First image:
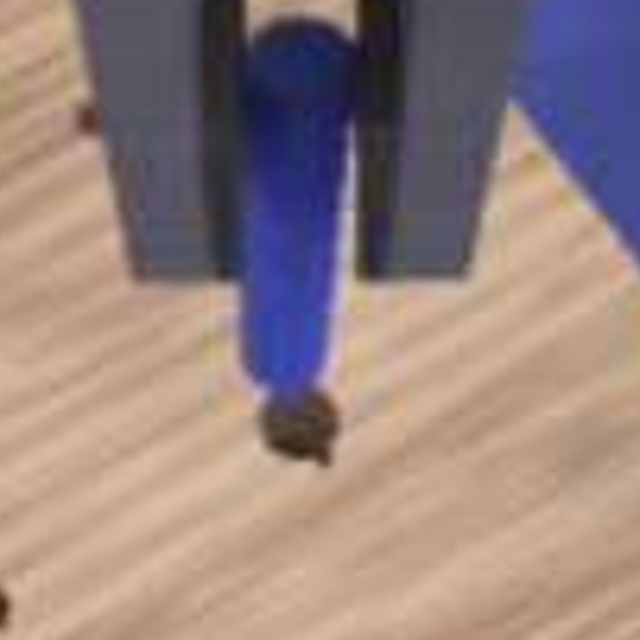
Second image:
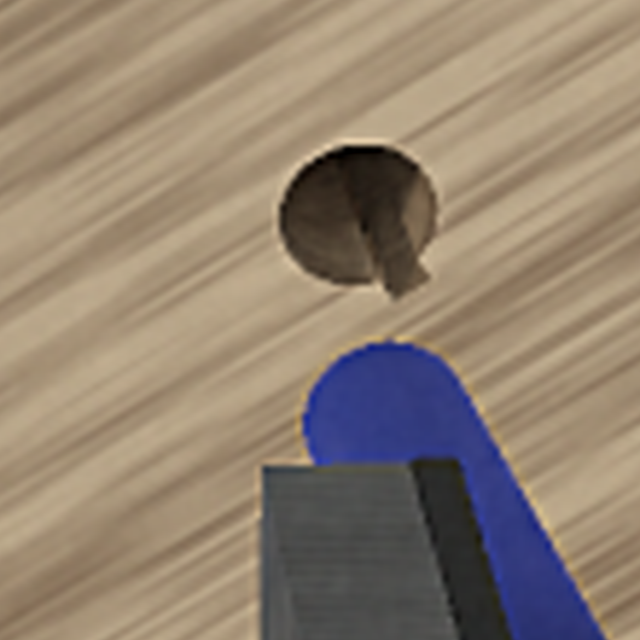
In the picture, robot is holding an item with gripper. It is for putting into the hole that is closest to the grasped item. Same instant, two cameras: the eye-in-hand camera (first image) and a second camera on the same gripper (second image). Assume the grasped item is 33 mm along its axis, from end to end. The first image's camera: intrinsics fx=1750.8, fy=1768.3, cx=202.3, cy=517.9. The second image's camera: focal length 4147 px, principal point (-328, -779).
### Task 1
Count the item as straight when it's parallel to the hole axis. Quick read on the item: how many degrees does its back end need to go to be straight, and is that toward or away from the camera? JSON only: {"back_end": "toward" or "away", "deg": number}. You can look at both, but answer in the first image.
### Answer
{"back_end": "toward", "deg": 10}
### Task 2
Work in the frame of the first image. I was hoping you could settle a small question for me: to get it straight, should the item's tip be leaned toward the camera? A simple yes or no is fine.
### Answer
No
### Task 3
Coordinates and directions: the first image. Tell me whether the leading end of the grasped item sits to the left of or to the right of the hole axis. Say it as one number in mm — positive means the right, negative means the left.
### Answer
-1.7
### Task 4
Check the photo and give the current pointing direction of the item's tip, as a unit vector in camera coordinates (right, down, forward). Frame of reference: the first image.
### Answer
[0.00, 0.47, 0.88]
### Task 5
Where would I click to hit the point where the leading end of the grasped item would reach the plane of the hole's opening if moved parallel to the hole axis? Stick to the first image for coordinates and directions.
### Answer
(278, 425)
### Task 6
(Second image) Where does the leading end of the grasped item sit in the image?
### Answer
(385, 420)
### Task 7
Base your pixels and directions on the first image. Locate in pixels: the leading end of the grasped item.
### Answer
(282, 353)
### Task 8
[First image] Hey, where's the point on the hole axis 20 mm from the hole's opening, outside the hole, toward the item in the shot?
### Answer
(307, 322)
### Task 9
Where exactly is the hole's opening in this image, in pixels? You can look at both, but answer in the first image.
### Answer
(298, 420)
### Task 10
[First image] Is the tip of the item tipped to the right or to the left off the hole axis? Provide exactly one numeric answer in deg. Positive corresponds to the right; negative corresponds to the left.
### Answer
0
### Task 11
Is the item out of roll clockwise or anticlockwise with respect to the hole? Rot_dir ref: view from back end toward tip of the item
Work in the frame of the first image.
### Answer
Clockwise
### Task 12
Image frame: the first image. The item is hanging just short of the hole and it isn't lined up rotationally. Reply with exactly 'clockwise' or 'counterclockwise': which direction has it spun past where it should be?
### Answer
clockwise
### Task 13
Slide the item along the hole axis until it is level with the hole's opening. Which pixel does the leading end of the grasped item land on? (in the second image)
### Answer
(319, 226)
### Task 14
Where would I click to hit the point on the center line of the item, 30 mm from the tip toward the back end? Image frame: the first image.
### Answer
(300, 84)
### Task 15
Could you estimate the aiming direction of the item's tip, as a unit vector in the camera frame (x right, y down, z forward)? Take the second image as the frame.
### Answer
[-0.04, -0.13, 0.99]
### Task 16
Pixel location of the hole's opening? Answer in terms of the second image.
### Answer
(358, 215)
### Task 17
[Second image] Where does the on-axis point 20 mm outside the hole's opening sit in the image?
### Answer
(451, 474)
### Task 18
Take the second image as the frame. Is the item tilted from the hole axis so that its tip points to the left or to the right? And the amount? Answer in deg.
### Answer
Left, 4°
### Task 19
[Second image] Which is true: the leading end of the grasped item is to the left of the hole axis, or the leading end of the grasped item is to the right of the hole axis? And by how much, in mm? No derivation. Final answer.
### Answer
Left, 1.8 mm
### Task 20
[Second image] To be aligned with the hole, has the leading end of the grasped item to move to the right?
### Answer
Yes
